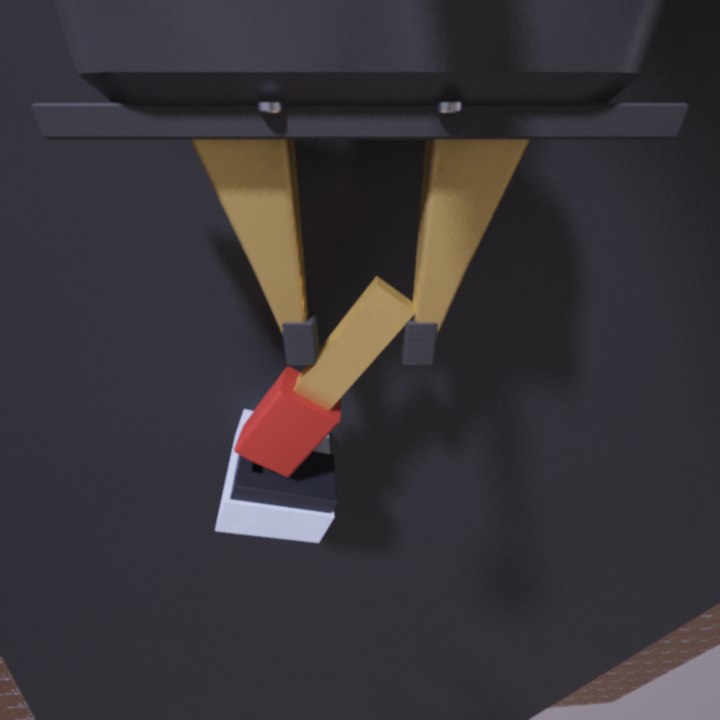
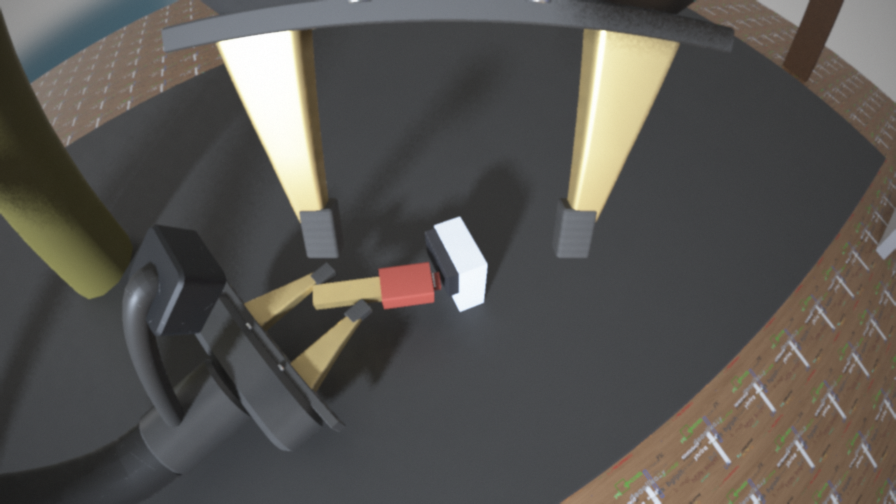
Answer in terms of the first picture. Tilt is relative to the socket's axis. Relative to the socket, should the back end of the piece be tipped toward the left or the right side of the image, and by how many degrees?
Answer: Toward the left side, 14 degrees
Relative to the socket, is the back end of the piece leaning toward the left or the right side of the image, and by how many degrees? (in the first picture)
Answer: Toward the right side, 14 degrees
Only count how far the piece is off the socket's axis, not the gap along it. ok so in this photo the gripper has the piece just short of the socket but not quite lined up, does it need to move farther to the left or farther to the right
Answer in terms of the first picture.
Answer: farther to the right
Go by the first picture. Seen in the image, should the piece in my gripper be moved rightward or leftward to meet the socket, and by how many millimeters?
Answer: Rightward, 4.0 mm
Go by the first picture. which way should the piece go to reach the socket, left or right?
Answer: right
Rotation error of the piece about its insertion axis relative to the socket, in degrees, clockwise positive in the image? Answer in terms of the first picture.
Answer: +7
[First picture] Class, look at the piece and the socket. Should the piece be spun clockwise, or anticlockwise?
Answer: anticlockwise
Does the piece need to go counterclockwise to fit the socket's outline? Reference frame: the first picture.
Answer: Yes
